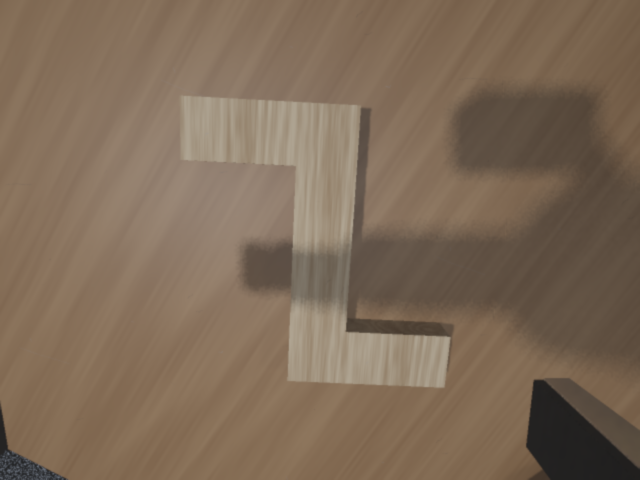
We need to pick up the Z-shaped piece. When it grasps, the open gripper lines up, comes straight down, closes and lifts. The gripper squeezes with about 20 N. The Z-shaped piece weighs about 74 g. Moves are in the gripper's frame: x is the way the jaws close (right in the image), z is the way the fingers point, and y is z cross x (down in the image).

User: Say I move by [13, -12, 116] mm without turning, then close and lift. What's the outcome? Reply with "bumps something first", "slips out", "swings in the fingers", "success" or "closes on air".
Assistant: success

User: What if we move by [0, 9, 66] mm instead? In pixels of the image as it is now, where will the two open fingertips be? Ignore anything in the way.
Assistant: [151, 324] and [430, 324]

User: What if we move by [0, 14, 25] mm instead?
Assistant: [85, 402] and [473, 401]

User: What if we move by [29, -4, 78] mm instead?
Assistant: [232, 282] and [494, 282]
